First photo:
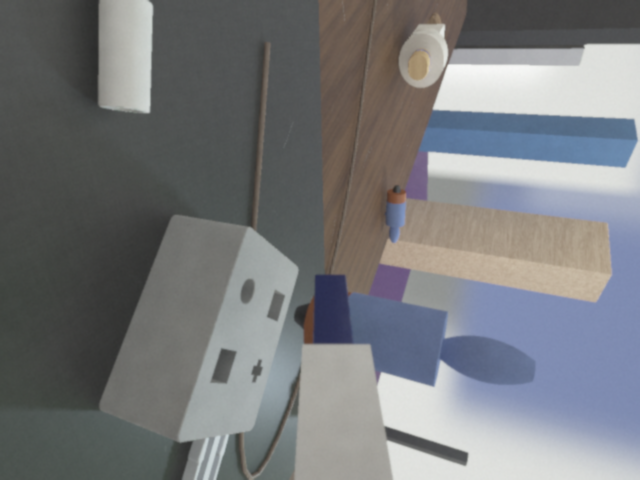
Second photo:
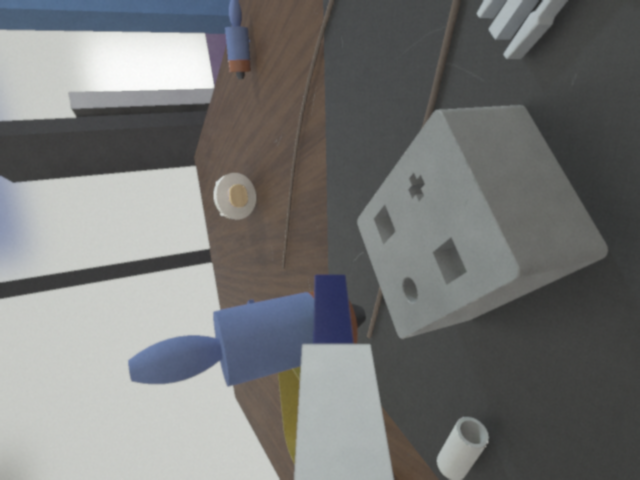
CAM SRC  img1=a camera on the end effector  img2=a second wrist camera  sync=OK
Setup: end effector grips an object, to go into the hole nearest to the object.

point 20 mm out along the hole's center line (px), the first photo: [295, 302]
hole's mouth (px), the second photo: [409, 290]
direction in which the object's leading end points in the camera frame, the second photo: [0.92, -0.15, 0.35]
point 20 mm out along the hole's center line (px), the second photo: [363, 301]
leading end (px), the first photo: [297, 313]
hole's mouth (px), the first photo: [248, 291]
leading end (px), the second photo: [362, 313]
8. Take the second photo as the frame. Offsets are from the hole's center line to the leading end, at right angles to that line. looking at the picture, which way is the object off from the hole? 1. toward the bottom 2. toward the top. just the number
1
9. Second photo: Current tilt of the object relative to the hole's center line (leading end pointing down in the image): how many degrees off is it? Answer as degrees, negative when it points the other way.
0
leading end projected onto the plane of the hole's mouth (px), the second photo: [420, 299]
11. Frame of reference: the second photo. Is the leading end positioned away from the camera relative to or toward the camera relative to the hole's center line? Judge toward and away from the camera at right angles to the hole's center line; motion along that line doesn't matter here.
toward
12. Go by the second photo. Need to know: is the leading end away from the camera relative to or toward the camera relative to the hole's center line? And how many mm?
5 mm toward
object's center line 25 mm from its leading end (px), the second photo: [294, 330]
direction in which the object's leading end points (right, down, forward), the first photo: [-0.92, -0.16, 0.35]
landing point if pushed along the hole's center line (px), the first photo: [238, 299]
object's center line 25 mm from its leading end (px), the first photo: [366, 330]
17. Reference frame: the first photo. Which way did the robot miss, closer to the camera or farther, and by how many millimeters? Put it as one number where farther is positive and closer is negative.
-6 mm
